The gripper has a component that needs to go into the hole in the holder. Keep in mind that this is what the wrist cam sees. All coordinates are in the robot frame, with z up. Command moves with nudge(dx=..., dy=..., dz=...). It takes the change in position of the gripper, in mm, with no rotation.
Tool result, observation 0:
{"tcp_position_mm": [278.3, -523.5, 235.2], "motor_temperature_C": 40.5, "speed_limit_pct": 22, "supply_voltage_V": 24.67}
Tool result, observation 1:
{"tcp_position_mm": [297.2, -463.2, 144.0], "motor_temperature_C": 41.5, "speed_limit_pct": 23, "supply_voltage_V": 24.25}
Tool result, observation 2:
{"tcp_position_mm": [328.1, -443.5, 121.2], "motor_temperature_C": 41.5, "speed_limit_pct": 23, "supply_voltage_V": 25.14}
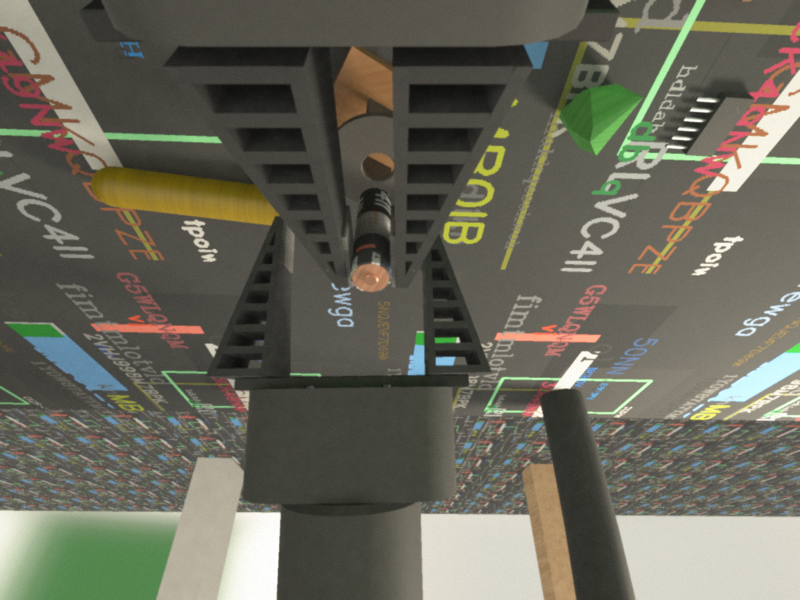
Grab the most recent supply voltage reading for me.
25.14 V
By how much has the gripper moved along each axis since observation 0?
[49.8, 80.0, -114.0]
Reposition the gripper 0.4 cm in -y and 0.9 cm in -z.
nudge(dx=0.0, dy=-4.0, dz=-9.0)
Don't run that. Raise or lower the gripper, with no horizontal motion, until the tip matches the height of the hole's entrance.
nudge(dx=0.0, dy=0.0, dz=-30.1)
